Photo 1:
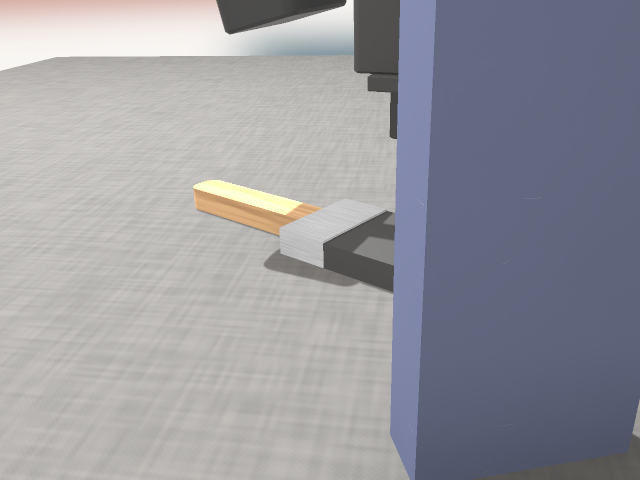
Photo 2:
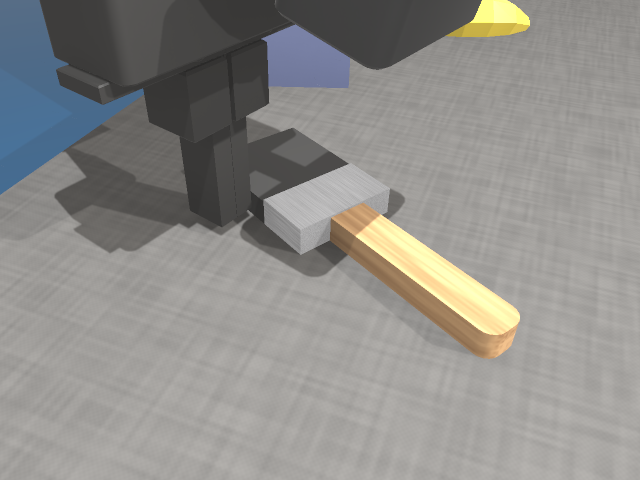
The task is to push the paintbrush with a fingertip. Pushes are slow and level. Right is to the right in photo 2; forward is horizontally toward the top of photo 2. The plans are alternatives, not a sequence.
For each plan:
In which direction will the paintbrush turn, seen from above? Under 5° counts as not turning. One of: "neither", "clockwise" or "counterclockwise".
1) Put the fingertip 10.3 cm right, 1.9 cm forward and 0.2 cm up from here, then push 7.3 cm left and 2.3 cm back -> counterclockwise
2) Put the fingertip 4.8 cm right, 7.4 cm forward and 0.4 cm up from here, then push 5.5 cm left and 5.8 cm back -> counterclockwise
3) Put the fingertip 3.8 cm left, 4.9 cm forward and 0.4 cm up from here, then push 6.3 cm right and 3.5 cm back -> neither
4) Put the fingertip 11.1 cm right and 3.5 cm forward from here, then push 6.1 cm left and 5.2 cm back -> clockwise
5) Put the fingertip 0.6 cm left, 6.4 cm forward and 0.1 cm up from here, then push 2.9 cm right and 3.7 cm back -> neither
